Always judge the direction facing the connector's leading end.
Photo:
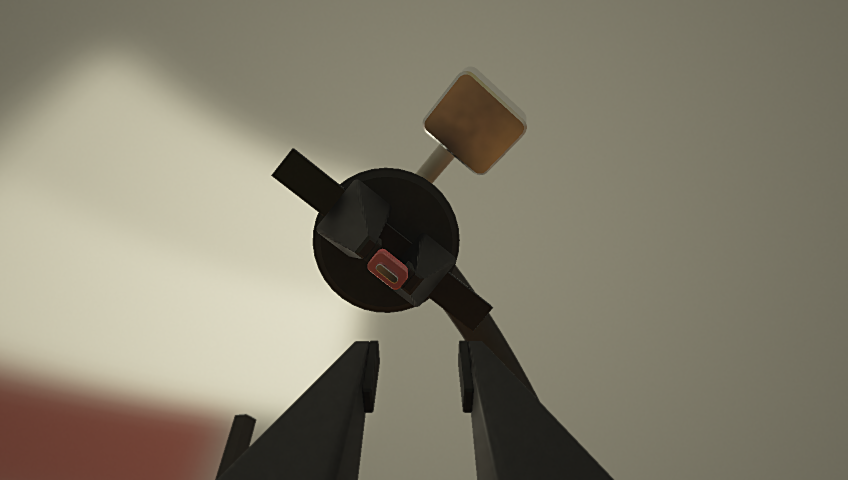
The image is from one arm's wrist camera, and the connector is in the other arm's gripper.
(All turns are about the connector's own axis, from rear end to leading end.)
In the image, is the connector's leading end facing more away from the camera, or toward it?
toward
